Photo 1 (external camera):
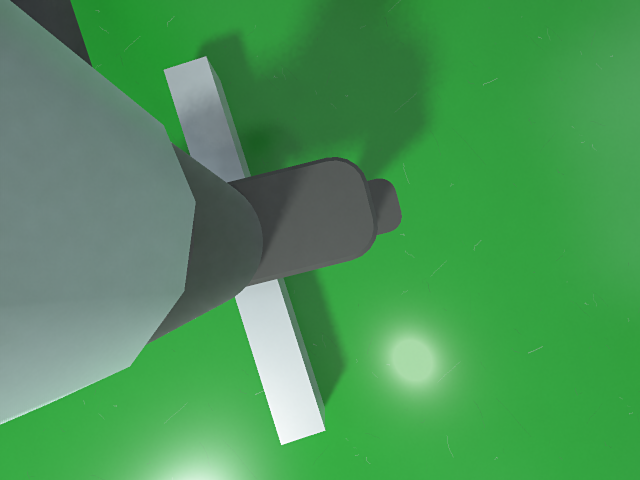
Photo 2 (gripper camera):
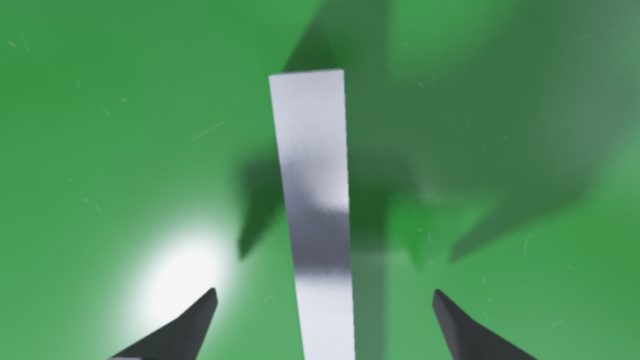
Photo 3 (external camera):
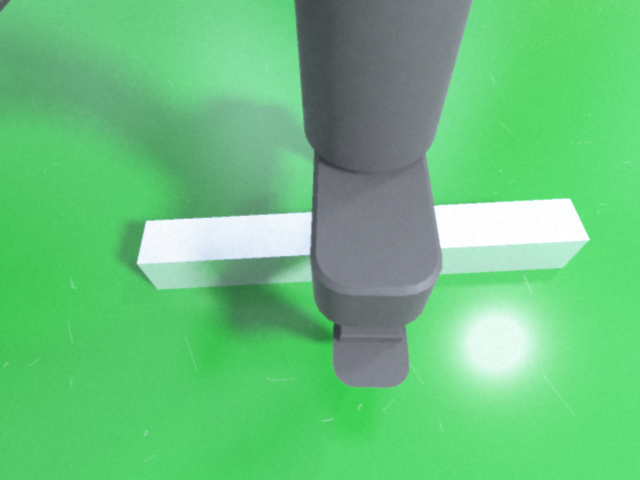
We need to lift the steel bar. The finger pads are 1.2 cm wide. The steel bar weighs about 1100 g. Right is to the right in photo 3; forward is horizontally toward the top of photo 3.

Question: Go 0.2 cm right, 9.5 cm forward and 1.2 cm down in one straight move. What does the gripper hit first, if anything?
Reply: The steel bar
